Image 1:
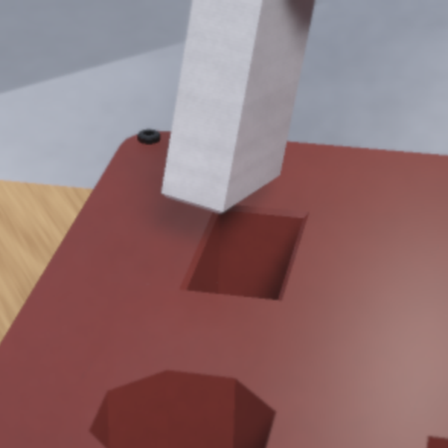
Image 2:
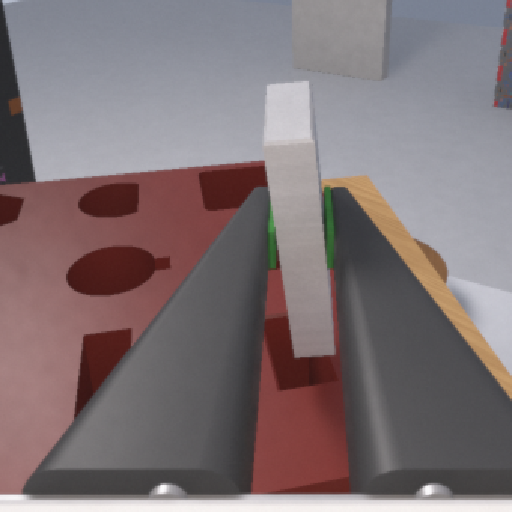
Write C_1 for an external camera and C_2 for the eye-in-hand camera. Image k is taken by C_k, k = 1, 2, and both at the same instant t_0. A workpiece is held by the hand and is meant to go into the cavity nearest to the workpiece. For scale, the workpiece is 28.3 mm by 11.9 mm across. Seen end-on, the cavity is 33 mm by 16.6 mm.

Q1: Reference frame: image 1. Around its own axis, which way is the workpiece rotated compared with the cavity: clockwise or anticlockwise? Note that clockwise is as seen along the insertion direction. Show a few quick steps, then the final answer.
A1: Across its tip, its midline runs from [196, 179] to [248, 195]
Matched to the cavity, that would run from [195, 181] to [249, 193]
So it's rolled about 13° clockwise
=> Clockwise
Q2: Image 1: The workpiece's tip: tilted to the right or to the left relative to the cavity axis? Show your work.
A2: Tip at [222, 187]
30 mm back along its center line: [252, 22]
If it were straight, that would be at [225, 26]
The difference has a component of 26.7 px to the right
At about 5.83 px/mm, that's 26.7 / 5.83 = 4.6 mm
Its back end leans asin(4.6 / 30) = 9° that way, so its tip points to the left
=> Left
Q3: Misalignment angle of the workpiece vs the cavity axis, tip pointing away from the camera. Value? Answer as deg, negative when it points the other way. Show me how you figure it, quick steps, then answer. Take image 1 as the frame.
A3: If it were straight, the workpiece would be seen about 64° from end-on
It's seen about 72° from end-on
Its back end leans 72 - 64 = 8° further from the camera, so its tip points nearer to the camera
=> -8
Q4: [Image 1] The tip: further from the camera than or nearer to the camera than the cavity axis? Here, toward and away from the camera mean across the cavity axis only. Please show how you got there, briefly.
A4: Image 1: tip at [222, 187], cavity at [247, 248]
Image 2: tip at [313, 320], cavity at [295, 346]
Let g be the gap along the axis, d the offset away from image 1's camera, and s the offset to the right in image 1
s ≈ -4.9 mm
In image 1 it looks 11.0 mm out along the axis: 0.88 g + 0.47 d + 0.01 s = 11.0
In image 2 it looks 7.8 mm out along the axis: 0.76 g - 0.61 d - 0.24 s = 7.8
Solving: g = 11.0 mm, d = 2.9 mm
=> Further
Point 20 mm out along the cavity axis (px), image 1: [250, 148]
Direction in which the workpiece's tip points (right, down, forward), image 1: [-0.15, 0.86, 0.49]
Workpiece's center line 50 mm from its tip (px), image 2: [298, 193]
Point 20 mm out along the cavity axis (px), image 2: [295, 294]
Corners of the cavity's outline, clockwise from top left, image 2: [261, 317], [309, 310], [334, 379], [280, 388]
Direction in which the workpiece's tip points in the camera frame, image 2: [0.09, 0.82, 0.56]
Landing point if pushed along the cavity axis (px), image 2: [313, 348]
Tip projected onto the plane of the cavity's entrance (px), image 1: [221, 241]
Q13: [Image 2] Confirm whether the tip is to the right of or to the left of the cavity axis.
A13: Right
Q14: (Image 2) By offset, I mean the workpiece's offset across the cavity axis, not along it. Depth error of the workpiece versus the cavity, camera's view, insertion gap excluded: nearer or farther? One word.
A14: nearer
